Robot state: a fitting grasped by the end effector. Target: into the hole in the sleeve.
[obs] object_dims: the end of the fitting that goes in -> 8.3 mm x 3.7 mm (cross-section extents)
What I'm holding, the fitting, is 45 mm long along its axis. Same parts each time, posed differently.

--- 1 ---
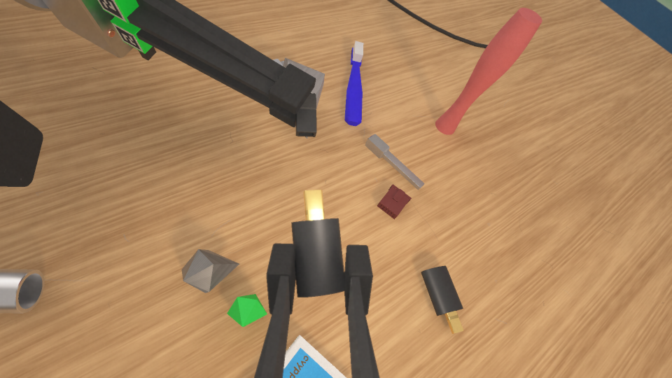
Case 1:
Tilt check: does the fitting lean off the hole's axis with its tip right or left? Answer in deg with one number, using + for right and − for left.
-4
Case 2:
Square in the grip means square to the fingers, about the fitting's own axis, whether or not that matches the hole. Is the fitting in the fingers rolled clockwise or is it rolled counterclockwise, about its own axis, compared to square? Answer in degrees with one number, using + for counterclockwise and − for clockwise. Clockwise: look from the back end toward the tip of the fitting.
-14
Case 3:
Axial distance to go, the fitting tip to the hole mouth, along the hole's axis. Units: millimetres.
43.5 mm

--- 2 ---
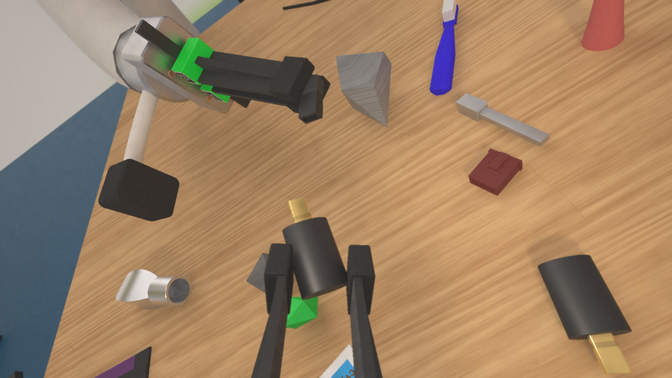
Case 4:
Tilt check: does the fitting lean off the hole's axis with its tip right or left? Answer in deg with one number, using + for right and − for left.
-19
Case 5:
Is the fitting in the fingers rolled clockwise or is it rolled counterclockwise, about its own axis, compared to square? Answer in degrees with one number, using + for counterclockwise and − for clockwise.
-4
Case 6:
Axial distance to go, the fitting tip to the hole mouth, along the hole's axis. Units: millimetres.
47.9 mm

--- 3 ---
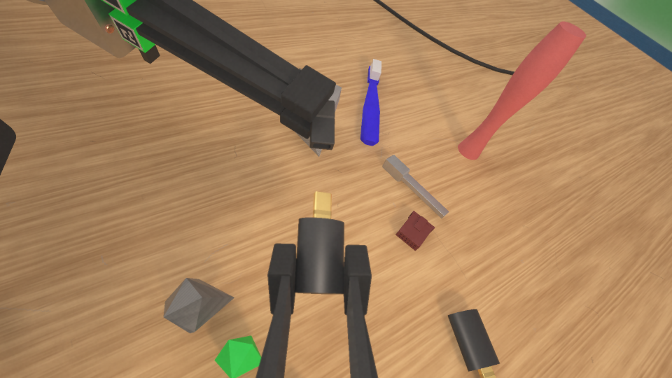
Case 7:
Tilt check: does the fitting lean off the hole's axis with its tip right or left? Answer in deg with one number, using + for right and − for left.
0
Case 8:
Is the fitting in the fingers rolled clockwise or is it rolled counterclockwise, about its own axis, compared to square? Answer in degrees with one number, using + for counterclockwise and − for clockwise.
-16
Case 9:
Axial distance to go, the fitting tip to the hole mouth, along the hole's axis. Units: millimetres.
24.8 mm

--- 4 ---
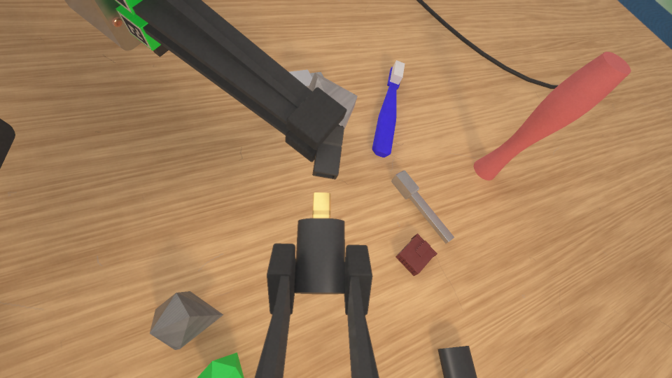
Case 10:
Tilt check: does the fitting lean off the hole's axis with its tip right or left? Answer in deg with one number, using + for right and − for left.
-6
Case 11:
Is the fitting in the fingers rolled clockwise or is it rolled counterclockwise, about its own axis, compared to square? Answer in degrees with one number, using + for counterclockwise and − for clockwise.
2
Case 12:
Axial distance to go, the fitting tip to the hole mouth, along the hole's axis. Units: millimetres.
8.2 mm

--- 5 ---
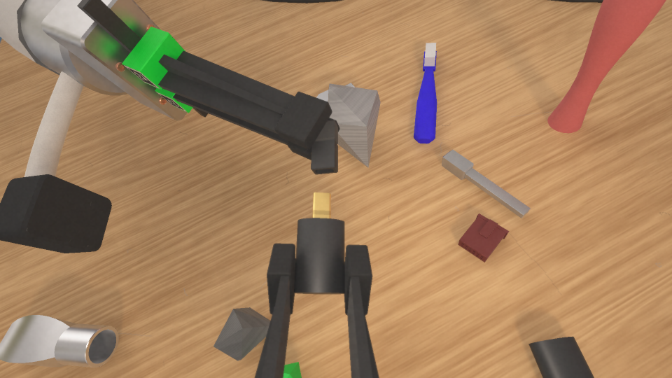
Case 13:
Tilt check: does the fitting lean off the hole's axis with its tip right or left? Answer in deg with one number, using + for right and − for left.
0
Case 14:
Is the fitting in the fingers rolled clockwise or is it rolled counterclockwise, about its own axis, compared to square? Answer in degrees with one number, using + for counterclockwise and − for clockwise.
-4
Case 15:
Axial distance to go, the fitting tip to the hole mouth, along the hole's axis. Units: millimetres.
10.3 mm

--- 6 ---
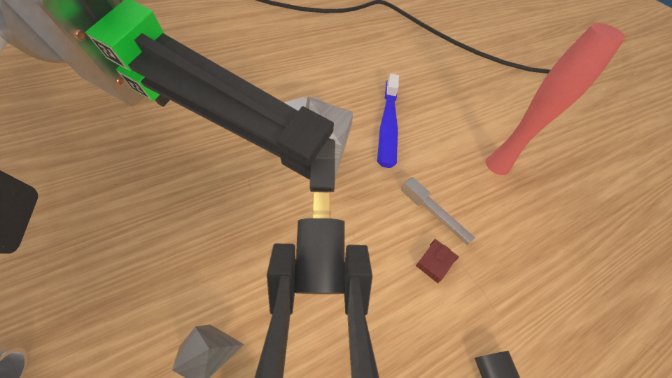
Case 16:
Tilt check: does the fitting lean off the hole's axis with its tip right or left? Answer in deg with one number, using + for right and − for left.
0
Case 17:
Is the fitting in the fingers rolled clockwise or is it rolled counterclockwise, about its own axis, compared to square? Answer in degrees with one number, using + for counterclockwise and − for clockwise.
0
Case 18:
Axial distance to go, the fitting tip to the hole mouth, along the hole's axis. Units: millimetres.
2.2 mm

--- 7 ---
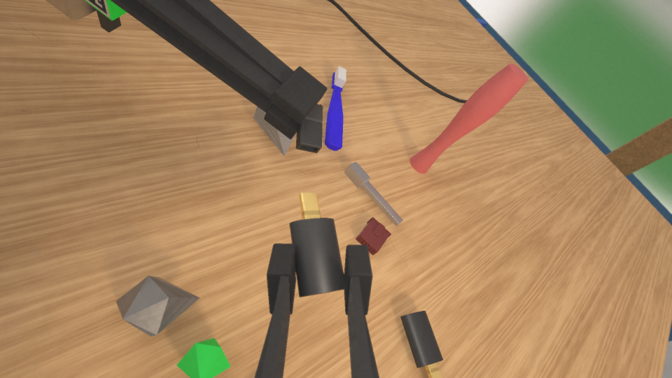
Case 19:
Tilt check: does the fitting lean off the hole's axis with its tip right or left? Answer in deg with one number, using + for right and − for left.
-11
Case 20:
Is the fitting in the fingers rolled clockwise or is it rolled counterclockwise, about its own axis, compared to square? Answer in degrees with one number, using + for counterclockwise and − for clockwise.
-23
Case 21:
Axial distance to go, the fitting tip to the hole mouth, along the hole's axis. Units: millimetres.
24.8 mm

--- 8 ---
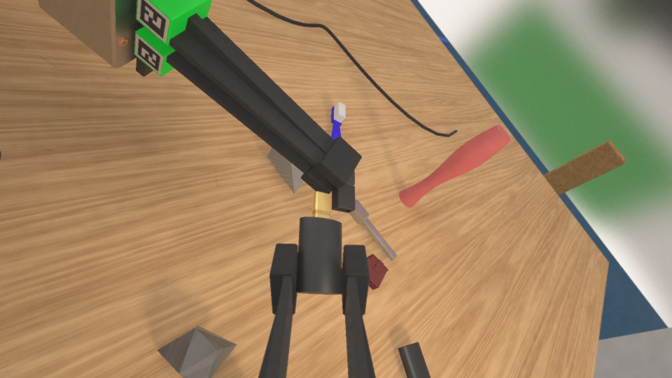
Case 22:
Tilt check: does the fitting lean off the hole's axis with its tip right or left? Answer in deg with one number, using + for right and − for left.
0
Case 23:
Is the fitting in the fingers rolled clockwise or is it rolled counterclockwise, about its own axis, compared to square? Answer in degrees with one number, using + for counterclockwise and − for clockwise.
-30
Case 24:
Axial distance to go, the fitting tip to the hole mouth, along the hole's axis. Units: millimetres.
1.7 mm
